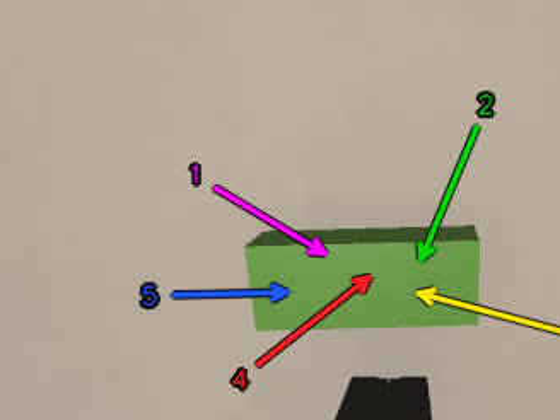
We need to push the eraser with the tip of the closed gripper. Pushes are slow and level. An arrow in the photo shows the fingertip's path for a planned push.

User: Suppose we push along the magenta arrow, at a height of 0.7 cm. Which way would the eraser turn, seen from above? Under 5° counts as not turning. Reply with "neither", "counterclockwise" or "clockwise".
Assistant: counterclockwise
